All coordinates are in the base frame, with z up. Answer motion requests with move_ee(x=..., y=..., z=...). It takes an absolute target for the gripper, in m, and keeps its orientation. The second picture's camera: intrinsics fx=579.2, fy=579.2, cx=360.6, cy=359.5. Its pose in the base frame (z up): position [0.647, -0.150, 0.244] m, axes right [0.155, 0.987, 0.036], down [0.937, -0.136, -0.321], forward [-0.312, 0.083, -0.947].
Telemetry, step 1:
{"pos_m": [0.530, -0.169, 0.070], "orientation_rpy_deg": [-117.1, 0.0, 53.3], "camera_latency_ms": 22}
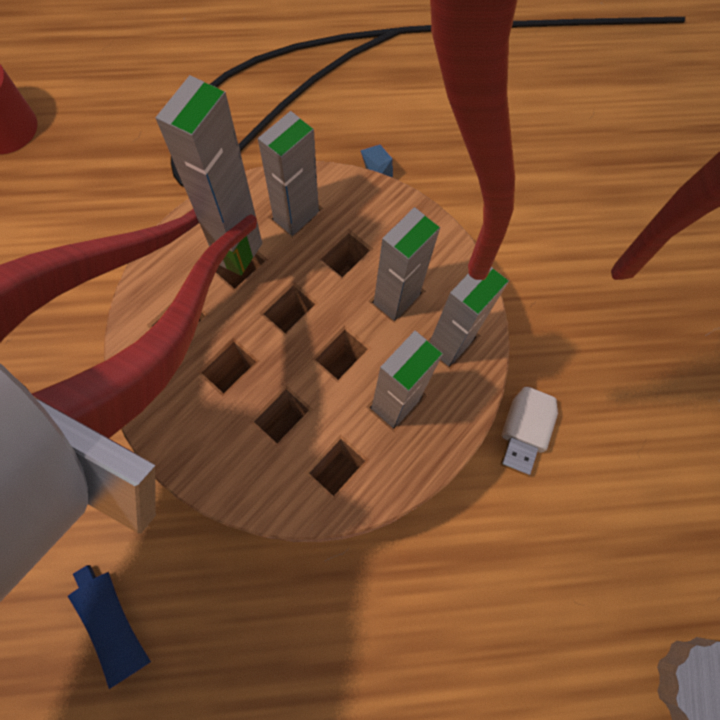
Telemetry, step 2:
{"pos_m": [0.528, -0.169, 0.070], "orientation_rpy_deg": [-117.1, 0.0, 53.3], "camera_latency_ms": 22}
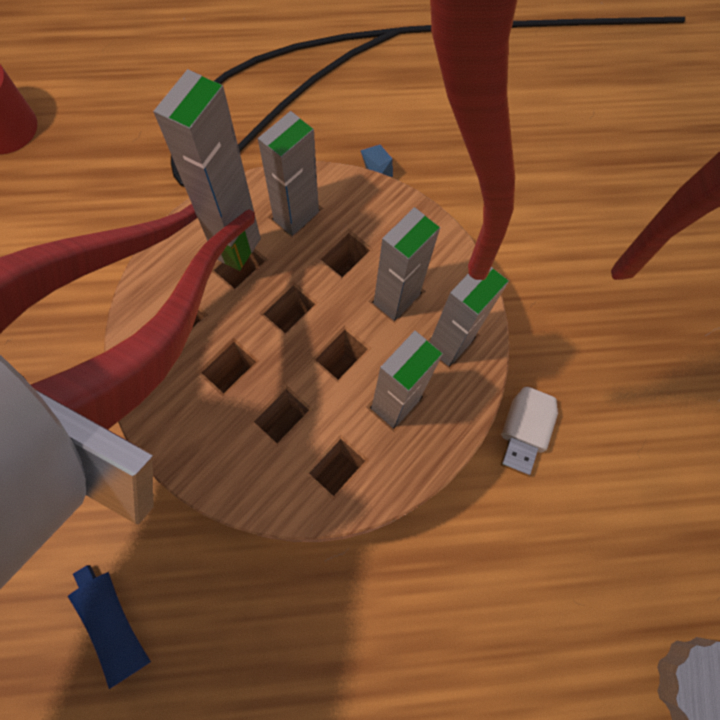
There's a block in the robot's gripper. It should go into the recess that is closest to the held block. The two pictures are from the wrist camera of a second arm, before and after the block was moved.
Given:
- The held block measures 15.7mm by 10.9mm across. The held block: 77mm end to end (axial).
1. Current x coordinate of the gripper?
0.528 m
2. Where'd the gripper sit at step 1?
[0.530, -0.169, 0.070]
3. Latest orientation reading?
[-117.1, 0.0, 53.3]
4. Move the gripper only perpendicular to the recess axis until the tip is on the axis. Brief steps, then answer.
Now at [0.528, -0.169, 0.070]
Move by [0.001, -0.001, 0.000]
x: 0.528 + 0.001 = 0.529
y: -0.169 - 0.001 = -0.170
z: 0.070 + 0.000 = 0.070
Final answer: move_ee(x=0.529, y=-0.170, z=0.070)
